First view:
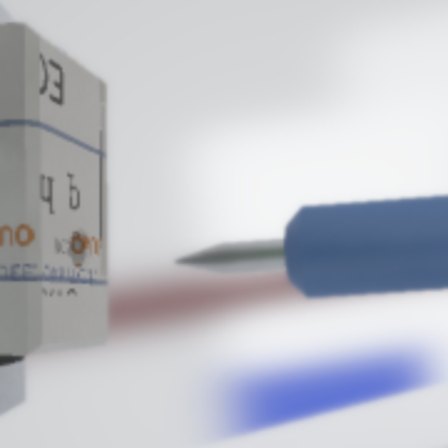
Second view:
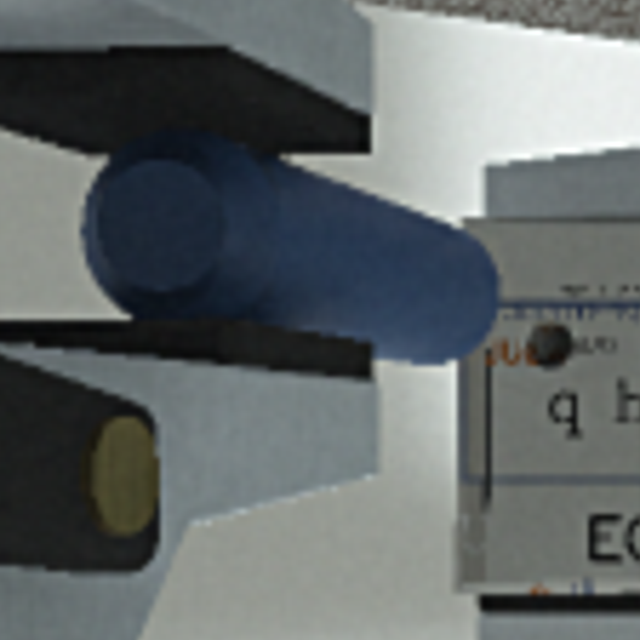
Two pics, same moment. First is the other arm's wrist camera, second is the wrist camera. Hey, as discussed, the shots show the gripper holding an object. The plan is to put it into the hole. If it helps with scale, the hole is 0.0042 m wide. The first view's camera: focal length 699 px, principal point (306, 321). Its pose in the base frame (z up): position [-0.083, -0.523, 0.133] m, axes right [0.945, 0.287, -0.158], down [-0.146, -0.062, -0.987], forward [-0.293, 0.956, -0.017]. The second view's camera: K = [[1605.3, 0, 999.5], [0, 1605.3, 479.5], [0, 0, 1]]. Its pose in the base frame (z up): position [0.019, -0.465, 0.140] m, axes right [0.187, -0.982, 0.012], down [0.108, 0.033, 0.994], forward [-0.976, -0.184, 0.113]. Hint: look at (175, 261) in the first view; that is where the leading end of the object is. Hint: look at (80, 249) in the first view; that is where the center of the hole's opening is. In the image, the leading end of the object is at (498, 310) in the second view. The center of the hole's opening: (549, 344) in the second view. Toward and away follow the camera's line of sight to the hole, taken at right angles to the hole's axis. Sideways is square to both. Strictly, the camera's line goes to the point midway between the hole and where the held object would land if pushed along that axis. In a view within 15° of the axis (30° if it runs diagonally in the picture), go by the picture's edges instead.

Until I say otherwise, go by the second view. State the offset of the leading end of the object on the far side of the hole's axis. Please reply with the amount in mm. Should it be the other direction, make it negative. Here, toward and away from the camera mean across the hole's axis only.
2.2
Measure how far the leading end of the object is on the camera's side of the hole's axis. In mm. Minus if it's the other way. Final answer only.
-2.2
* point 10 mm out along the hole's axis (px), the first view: (163, 248)
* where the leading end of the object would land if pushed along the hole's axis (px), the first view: (87, 262)
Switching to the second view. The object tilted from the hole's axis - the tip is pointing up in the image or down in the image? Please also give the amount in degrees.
up, 5.3°
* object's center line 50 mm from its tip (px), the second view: (173, 228)
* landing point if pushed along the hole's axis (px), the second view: (529, 328)
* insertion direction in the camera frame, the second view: [-0.05, 0.04, 1.00]
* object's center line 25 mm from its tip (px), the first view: (392, 246)
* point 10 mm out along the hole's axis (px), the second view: (521, 328)
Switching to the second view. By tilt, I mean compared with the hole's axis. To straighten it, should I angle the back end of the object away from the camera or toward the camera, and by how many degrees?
Toward the camera, 2.0 degrees
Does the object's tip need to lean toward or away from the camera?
It needs to lean away from the camera.
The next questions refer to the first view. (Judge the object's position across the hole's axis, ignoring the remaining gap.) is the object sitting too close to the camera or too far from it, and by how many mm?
too far from the camera, 1.6 mm
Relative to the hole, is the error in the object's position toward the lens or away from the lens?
Away from the lens
